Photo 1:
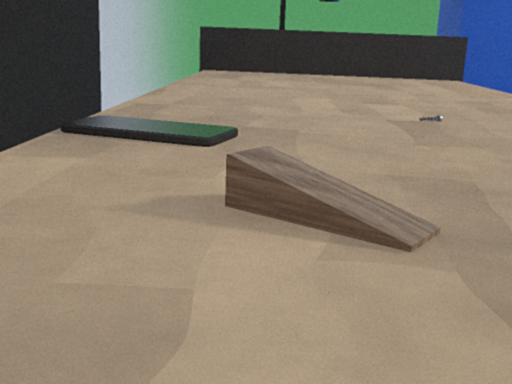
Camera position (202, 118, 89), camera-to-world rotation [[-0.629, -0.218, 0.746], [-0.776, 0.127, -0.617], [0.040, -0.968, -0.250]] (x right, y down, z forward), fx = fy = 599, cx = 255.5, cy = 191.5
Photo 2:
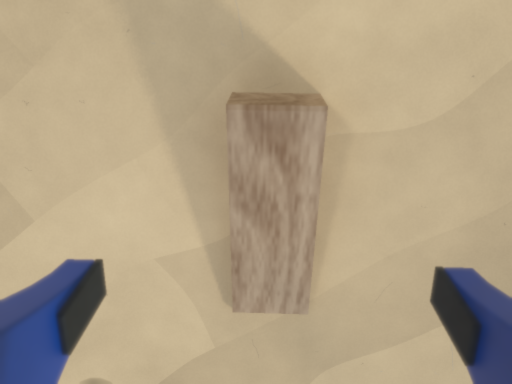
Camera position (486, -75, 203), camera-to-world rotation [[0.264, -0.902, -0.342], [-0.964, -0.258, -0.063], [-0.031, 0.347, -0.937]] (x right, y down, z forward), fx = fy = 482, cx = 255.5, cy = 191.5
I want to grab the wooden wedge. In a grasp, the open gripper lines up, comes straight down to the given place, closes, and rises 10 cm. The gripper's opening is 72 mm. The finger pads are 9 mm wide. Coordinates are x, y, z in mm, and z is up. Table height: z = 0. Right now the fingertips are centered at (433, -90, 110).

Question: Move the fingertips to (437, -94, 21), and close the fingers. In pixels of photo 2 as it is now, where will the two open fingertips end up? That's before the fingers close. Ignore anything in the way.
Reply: (190, 155) and (374, 158)

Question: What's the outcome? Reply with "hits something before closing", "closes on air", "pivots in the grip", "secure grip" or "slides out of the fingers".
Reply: secure grip
